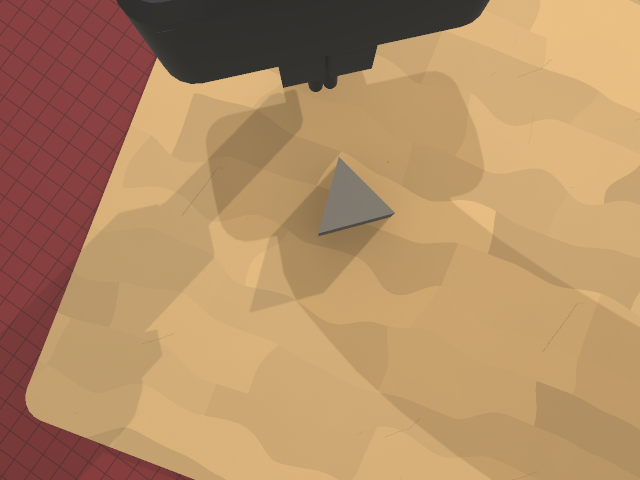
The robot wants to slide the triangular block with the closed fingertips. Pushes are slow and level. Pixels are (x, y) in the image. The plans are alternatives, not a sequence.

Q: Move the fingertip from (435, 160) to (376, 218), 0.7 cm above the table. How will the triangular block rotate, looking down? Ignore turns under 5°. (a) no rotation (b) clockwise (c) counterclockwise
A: b

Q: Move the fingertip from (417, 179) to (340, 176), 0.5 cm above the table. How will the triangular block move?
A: It slides, and turns counterclockwise by about 20° (seen from above).

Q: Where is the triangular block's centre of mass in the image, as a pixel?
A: (349, 203)

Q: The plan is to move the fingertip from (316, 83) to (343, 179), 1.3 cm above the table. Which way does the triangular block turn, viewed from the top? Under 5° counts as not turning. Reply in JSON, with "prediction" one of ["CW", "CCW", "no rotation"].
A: {"prediction": "no rotation"}

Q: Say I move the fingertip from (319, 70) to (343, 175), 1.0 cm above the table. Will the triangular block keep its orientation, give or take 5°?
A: Yes

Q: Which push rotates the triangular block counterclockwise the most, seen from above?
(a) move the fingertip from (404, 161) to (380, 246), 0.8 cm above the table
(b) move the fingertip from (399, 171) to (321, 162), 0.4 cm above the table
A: (b)
